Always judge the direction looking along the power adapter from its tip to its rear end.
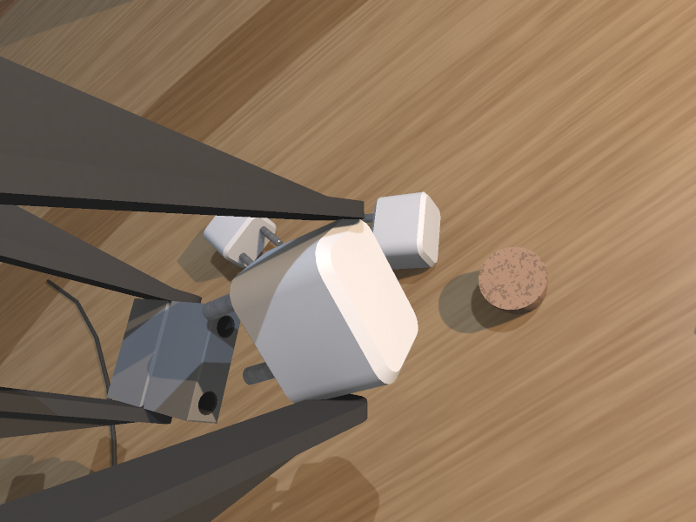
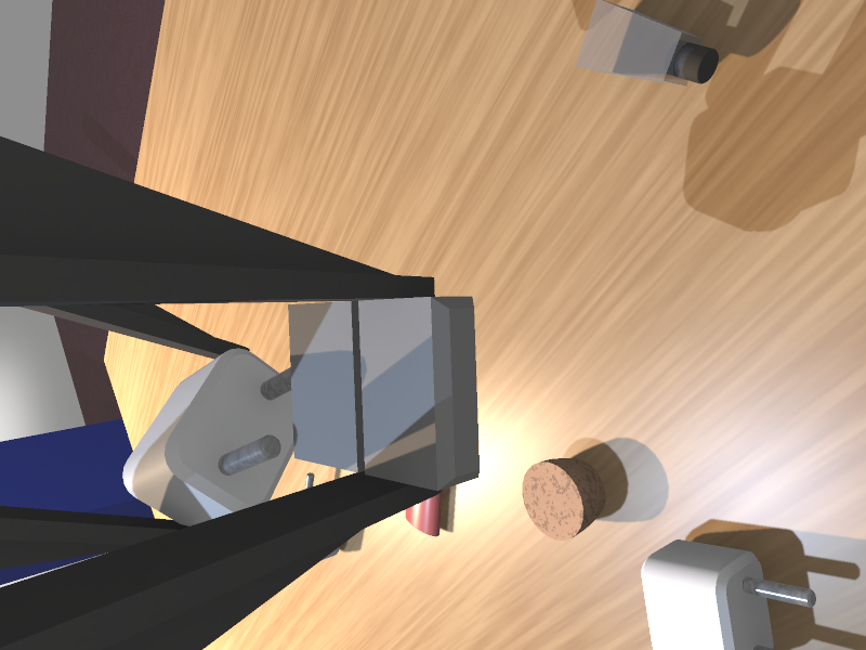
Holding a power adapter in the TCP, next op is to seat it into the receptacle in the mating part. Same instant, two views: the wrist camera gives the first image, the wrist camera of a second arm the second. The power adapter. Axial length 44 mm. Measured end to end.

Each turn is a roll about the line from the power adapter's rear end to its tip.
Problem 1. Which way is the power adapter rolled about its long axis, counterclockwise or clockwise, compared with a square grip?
clockwise

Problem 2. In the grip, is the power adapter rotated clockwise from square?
yes

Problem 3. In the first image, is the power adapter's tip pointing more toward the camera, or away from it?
away
